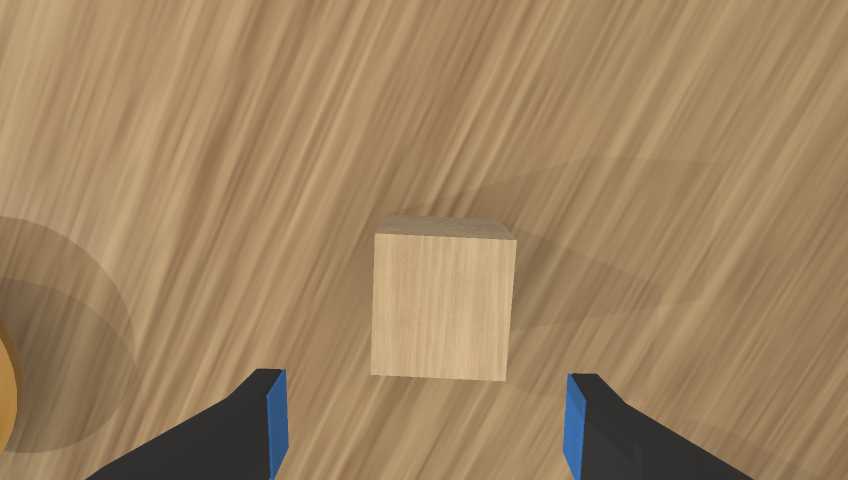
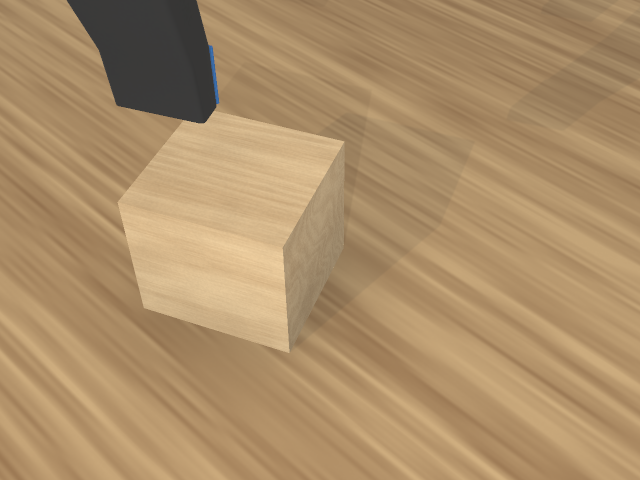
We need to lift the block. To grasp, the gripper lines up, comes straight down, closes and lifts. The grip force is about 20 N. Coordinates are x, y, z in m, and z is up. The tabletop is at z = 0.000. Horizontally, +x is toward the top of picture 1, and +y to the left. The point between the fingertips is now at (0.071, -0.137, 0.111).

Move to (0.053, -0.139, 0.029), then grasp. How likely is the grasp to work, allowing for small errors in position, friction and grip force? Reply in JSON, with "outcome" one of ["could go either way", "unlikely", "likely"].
{"outcome": "likely"}

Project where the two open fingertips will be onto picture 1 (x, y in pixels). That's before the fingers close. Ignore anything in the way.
(344, 352) and (520, 355)
